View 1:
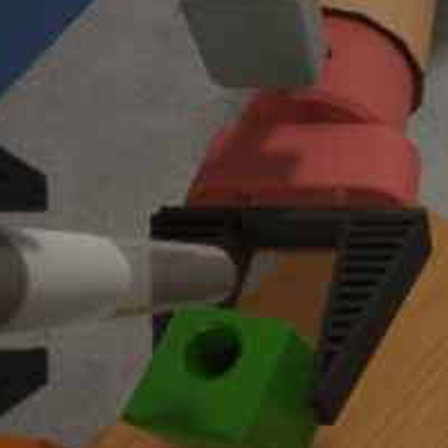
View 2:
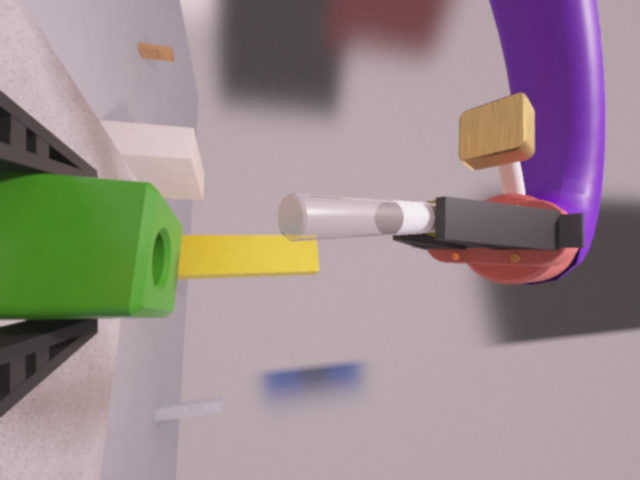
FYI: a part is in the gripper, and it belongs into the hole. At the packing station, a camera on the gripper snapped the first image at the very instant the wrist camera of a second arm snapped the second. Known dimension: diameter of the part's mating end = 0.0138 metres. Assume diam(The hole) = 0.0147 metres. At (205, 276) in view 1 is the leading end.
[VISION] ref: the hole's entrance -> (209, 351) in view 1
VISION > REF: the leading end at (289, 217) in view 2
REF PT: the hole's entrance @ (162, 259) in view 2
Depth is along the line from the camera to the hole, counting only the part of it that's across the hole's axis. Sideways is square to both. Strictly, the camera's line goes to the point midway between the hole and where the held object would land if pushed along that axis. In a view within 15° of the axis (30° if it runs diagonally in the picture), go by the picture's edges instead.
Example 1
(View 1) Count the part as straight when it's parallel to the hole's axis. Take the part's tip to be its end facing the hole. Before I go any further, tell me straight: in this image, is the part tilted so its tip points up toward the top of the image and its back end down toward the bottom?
Yes

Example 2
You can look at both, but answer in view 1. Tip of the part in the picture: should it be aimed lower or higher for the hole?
lower

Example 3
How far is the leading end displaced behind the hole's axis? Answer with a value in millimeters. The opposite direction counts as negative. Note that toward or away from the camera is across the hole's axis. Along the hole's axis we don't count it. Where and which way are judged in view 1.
-7

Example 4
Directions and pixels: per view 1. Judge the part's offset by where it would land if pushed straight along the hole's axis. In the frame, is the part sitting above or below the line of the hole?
Above

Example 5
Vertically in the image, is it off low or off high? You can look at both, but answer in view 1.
High

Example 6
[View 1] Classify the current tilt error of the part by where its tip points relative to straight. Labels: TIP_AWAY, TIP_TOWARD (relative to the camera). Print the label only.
TIP_AWAY

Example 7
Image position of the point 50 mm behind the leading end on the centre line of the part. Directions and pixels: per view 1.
(74, 278)

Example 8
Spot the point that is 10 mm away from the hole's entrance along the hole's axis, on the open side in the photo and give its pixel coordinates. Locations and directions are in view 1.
(191, 337)

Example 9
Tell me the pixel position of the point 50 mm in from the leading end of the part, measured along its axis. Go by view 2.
(391, 217)

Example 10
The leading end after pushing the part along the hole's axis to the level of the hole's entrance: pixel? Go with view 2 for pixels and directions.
(159, 209)

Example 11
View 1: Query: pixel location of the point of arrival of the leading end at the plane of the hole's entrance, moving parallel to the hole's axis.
(262, 332)

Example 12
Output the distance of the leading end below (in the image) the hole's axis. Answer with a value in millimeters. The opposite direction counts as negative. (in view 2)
-13

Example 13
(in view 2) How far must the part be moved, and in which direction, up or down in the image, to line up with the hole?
13 mm down

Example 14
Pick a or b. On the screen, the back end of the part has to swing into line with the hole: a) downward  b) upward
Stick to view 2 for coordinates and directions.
a
